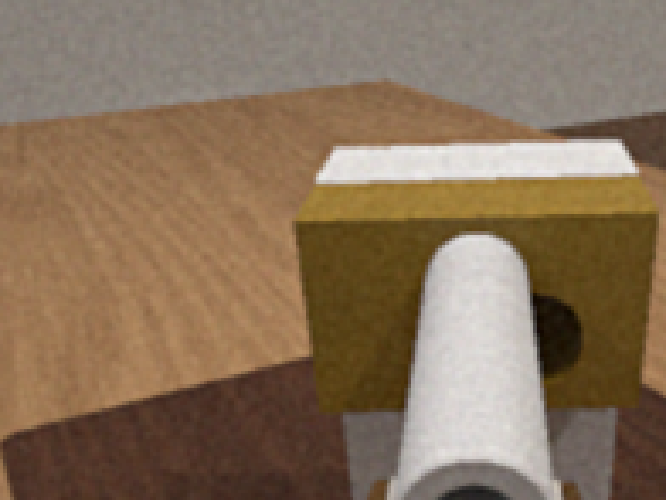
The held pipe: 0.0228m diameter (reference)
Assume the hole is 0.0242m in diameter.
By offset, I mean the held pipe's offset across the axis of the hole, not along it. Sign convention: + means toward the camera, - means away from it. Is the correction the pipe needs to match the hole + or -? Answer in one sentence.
The correction is -.
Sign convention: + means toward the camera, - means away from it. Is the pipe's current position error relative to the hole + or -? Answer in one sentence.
The error is +.
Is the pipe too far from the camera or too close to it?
Too close to the camera, by 16 mm.
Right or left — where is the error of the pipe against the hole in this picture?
Left
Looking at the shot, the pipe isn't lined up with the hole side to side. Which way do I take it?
Right
